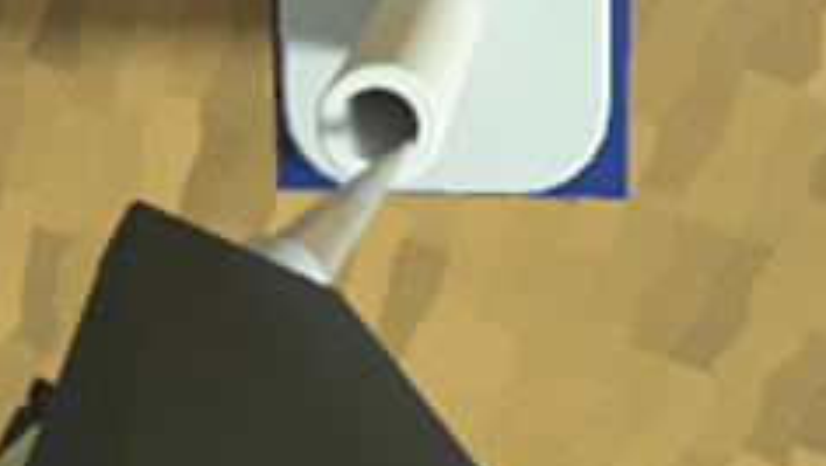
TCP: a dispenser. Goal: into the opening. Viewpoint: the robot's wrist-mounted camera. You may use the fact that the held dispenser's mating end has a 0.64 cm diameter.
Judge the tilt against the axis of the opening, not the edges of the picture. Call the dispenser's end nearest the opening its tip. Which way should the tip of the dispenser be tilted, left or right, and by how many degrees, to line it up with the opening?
Left, 5 degrees

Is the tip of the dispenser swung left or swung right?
It's swung right.

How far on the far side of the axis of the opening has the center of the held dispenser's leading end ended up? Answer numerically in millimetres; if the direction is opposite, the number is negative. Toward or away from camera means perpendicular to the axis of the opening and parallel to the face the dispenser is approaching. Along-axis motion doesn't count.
+0.3

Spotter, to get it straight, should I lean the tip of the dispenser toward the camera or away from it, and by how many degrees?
Toward the camera, 2°

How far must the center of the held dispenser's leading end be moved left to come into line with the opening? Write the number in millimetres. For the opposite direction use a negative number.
+3.4

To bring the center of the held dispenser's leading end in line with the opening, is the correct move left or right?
Left
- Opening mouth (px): (378, 125)
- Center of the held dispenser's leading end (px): (407, 144)
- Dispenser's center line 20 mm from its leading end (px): (367, 187)
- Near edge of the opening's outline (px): (394, 89)
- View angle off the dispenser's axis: 15 degrees
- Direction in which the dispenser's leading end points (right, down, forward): [0.40, -0.16, 0.90]
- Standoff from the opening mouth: 1.1 mm
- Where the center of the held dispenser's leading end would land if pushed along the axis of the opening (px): (408, 142)
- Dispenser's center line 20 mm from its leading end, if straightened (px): (383, 202)
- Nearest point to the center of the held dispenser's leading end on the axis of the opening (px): (376, 128)
